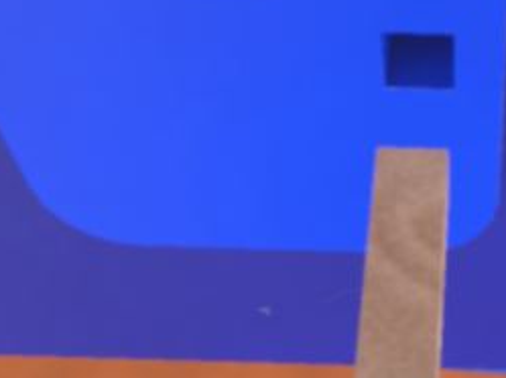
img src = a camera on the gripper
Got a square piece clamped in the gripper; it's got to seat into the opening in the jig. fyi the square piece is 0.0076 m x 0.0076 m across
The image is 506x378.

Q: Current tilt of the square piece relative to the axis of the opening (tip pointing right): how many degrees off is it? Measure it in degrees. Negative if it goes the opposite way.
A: 0
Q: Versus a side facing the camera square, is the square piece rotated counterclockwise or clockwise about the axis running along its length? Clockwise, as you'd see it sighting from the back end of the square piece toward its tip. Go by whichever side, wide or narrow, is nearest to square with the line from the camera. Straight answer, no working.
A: counterclockwise
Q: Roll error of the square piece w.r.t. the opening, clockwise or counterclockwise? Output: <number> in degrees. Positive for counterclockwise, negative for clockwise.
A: 0
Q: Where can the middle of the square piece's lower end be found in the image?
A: [413, 172]
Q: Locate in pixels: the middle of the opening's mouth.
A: [418, 62]
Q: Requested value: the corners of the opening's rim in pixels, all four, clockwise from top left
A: [380, 32], [453, 35], [453, 90], [385, 88]
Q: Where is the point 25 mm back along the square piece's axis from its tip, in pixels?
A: [399, 365]
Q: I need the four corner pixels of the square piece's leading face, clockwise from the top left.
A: [376, 147], [447, 149], [448, 197], [381, 194]
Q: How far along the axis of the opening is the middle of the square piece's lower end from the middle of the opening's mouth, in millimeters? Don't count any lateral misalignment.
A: 17 mm
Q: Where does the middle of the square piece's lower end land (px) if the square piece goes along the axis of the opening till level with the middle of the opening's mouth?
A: [420, 62]
